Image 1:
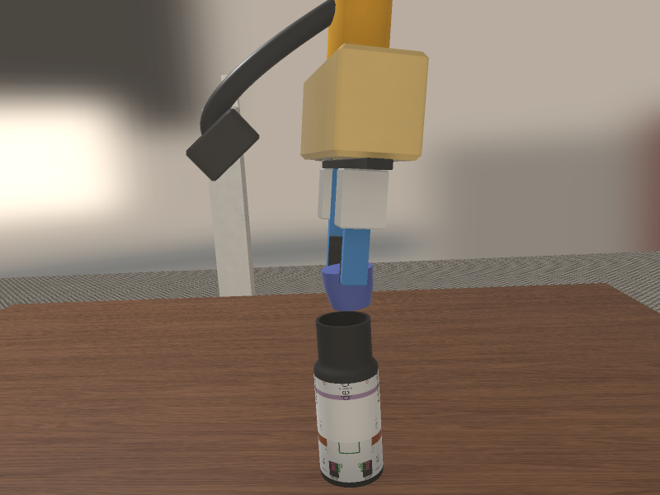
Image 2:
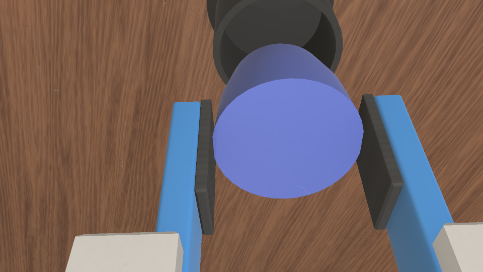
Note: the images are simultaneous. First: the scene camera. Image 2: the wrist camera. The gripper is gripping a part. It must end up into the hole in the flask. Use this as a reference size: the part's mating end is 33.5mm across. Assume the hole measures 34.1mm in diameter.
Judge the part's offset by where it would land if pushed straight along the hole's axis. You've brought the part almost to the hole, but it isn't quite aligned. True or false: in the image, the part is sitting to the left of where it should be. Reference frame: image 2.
True
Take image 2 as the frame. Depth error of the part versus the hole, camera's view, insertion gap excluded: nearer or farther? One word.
farther
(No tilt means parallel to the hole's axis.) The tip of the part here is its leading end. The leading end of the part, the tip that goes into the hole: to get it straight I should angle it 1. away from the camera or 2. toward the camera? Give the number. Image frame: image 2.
2
